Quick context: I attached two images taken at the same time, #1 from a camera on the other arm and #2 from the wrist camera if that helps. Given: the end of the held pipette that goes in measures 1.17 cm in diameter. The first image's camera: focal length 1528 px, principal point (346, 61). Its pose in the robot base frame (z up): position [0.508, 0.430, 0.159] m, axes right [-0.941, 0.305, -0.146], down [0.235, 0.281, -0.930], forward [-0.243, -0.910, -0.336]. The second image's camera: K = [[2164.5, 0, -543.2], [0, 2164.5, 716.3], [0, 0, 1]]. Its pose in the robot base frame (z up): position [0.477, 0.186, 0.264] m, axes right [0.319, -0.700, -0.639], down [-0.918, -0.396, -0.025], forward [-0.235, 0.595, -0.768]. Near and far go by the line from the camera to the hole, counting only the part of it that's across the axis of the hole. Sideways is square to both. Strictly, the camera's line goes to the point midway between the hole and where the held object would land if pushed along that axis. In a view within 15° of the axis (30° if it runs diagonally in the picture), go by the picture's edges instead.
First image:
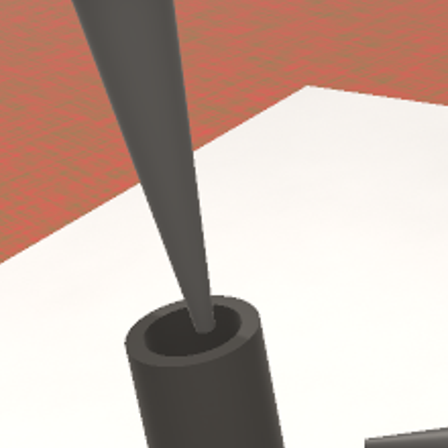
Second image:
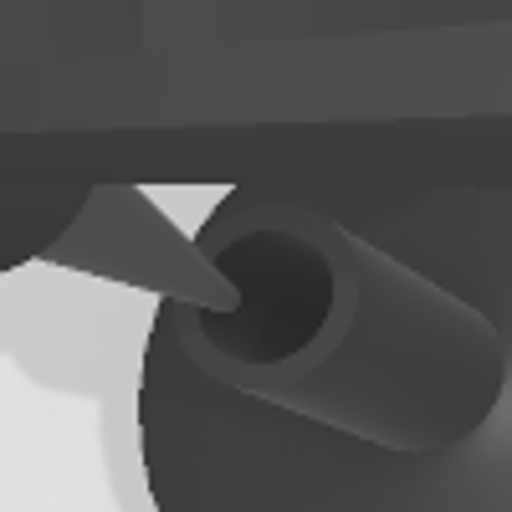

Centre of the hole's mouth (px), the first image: (192, 329)
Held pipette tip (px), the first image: (205, 327)
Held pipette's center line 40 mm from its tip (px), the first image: (128, 16)
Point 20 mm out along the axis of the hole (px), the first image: (161, 179)
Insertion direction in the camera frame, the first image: [0.15, 0.93, 0.34]
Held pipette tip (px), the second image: (228, 300)
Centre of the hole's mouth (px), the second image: (264, 296)
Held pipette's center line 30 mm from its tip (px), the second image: (89, 218)
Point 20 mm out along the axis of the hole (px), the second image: (178, 254)
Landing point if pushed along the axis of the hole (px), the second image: (232, 302)
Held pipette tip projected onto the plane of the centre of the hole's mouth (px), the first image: (207, 336)
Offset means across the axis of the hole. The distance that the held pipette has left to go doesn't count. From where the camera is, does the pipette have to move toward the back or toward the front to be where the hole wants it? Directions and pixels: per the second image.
front
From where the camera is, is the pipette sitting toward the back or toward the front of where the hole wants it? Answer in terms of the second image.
back
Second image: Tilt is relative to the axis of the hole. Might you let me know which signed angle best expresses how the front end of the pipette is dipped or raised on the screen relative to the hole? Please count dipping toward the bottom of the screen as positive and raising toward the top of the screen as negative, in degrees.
+2°
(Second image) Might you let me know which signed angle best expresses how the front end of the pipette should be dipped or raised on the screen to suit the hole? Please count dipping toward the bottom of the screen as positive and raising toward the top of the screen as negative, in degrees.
-2°
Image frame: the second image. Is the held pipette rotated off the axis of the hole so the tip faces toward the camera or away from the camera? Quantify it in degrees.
Toward, 1°
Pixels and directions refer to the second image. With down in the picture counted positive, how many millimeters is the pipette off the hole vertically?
2 mm
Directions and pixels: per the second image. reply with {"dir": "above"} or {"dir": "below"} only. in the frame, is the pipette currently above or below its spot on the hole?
{"dir": "below"}
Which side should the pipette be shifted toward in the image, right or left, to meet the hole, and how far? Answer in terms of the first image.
Left, 2 mm
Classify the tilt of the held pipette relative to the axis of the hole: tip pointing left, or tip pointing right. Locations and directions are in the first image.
Right
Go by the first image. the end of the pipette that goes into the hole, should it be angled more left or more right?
left
